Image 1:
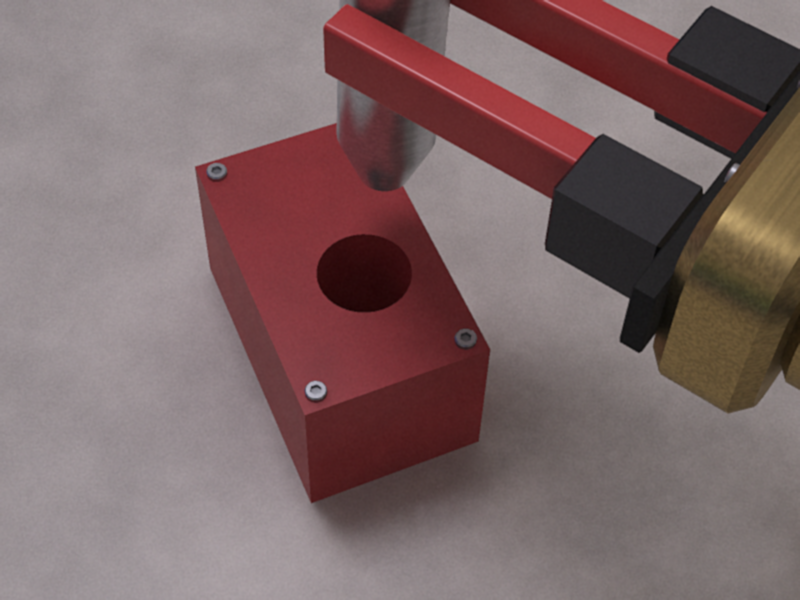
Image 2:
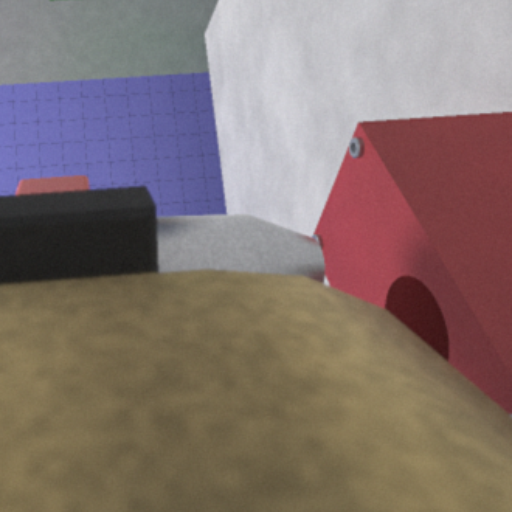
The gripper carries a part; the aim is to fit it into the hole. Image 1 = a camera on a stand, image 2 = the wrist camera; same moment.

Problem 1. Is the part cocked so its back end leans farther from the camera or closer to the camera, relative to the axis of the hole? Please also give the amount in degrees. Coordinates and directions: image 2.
closer, 1°

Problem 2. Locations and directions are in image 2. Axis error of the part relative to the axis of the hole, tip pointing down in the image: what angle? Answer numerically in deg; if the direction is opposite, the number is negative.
3

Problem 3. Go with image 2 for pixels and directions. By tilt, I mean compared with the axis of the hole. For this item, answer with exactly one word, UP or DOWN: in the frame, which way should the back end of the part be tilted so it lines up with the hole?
DOWN
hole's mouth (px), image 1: (364, 272)
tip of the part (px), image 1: (384, 171)
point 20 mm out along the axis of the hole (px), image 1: (364, 232)
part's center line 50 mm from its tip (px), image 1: (391, 46)
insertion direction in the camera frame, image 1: [-0.02, 0.56, 0.83]
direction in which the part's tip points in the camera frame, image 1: [-0.05, 0.59, 0.81]
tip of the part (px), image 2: (312, 266)
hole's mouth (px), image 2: (413, 329)
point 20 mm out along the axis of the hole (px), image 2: (340, 335)
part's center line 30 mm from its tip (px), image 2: (200, 269)
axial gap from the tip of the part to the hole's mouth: 2.59 cm
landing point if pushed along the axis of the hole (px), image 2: (407, 258)
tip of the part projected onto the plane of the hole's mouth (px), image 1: (383, 224)
